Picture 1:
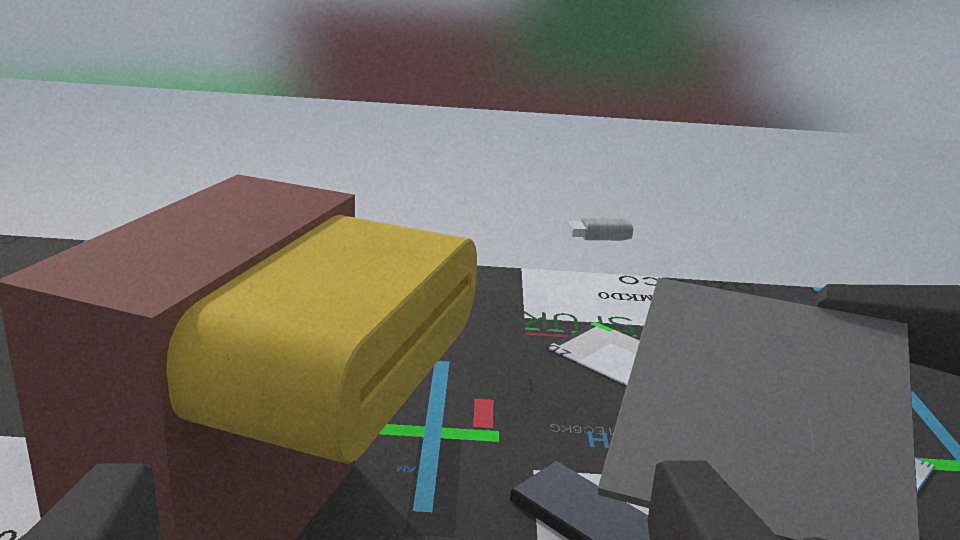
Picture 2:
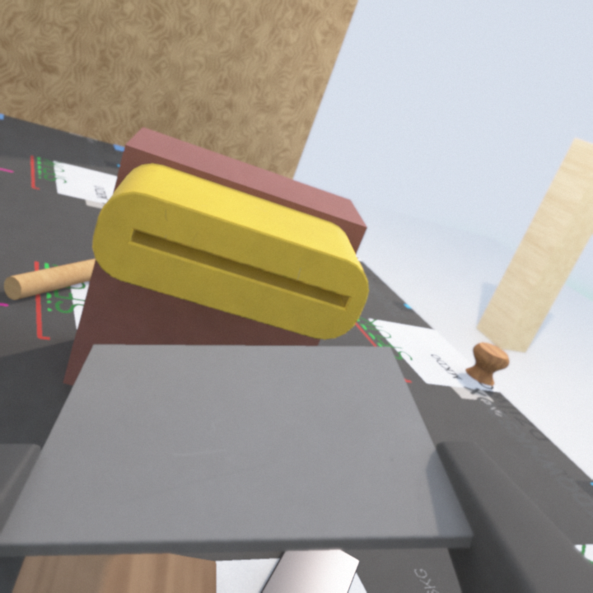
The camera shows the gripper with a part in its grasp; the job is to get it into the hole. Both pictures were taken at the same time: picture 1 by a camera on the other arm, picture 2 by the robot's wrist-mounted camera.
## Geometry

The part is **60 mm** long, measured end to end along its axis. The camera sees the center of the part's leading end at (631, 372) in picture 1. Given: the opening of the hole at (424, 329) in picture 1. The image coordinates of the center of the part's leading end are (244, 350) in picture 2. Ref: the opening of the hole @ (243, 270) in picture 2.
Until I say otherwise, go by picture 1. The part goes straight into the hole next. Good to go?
No. Roll the part 18 degrees clockwise, as seen from its back end. Then push it straight in.
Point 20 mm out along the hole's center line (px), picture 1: (499, 346)
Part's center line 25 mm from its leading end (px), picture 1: (741, 396)
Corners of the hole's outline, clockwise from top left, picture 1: (471, 272), (470, 284), (361, 406), (361, 390)
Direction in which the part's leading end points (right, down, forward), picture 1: [-0.94, -0.18, 0.28]
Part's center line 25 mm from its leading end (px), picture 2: (243, 409)
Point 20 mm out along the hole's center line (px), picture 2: (243, 296)
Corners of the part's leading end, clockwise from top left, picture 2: (96, 344), (388, 346), (386, 355), (96, 353)
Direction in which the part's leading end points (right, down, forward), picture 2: [-0.07, -0.39, 0.92]
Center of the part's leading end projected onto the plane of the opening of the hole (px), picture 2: (244, 270)
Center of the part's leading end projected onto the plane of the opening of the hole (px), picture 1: (424, 328)
